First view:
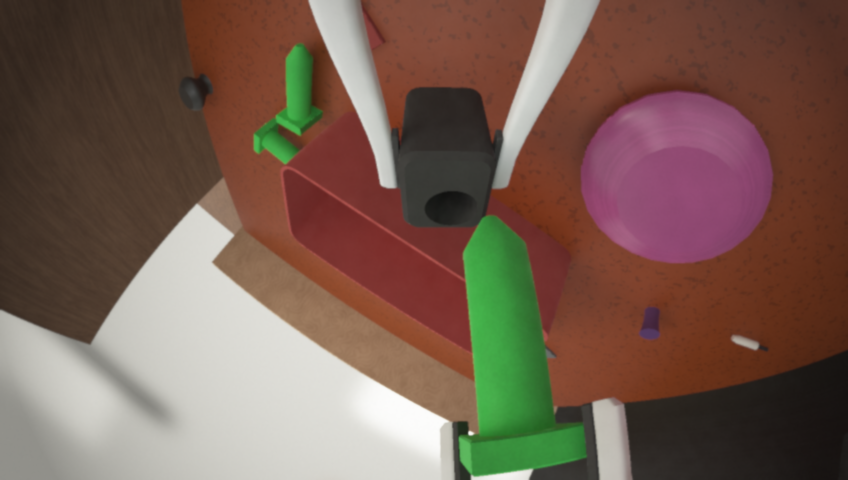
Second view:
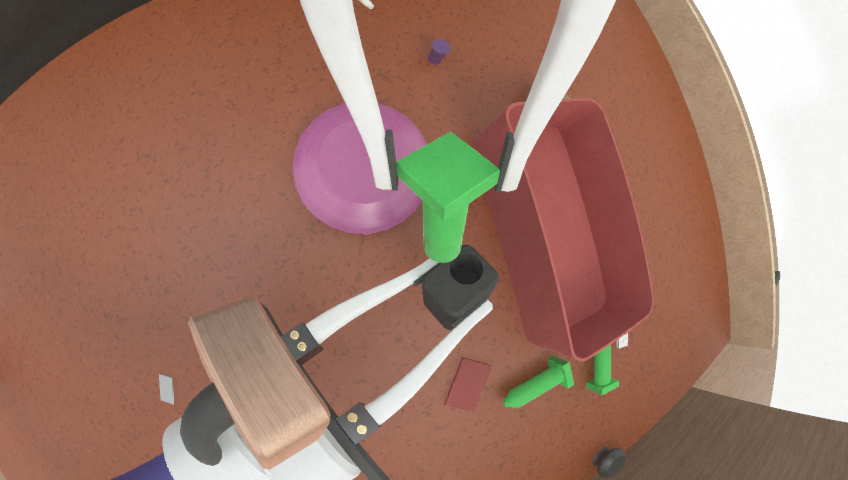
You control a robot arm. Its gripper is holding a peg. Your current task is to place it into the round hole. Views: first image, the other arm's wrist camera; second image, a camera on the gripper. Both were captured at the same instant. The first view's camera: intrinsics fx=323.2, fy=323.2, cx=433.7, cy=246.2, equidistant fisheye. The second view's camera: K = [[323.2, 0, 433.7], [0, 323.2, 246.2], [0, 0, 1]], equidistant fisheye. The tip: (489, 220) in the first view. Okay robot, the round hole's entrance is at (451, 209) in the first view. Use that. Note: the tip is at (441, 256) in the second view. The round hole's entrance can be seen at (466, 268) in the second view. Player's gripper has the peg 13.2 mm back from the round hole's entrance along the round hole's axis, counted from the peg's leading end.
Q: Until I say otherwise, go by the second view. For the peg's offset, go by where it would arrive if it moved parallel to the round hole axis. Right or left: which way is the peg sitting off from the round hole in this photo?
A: left

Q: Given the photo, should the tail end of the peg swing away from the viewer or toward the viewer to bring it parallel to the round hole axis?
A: toward

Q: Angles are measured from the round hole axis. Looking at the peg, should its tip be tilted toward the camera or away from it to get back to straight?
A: away
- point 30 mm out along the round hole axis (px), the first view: (454, 281)
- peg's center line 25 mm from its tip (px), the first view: (501, 292)
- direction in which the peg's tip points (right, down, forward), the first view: [-0.05, -0.86, 0.51]
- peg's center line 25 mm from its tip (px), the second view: (443, 232)
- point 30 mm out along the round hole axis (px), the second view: (472, 246)
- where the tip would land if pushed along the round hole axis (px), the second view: (440, 265)
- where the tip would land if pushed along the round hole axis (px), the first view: (485, 190)
